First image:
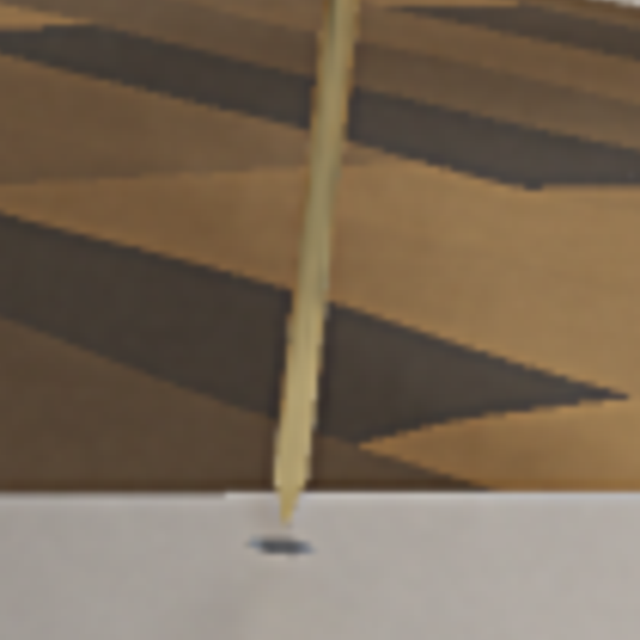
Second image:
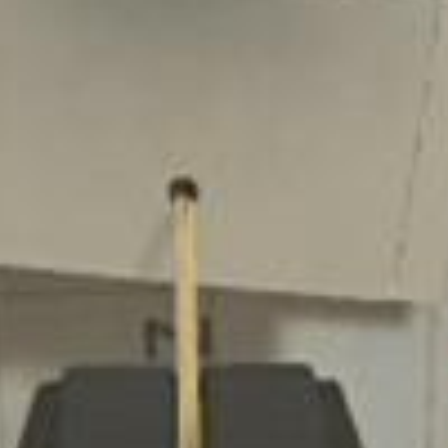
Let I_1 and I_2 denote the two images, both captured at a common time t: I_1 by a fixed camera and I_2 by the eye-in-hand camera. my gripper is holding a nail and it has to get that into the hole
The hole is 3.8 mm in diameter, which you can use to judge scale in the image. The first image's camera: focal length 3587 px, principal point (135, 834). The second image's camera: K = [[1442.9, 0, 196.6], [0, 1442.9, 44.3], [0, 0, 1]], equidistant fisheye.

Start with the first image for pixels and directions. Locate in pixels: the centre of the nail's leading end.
(285, 525)

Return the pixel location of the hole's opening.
(281, 546)

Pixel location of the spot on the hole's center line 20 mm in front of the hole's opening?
(320, 192)

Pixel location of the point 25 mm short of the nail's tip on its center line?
(333, 77)

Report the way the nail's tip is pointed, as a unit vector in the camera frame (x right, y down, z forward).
[-0.09, 0.94, 0.33]

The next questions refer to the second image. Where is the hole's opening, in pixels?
(183, 192)

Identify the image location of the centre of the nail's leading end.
(183, 195)

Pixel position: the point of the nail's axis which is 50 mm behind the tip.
(188, 417)

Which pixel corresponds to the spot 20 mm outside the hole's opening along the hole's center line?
(184, 264)

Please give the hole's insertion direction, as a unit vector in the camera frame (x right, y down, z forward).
[-0.01, -0.27, 0.96]

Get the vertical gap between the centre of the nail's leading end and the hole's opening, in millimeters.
1.3 mm

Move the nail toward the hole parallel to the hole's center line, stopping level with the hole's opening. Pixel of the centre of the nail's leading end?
(183, 191)

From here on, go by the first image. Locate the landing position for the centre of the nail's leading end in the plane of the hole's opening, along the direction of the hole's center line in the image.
(282, 546)

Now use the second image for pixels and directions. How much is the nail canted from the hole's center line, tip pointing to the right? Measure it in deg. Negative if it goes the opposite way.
0

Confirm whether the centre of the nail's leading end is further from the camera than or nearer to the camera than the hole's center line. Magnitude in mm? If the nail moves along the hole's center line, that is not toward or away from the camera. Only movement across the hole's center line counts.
nearer, 0.2 mm

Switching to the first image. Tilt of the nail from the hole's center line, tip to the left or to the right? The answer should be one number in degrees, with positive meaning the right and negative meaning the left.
0

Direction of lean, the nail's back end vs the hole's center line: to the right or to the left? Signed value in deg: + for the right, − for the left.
0
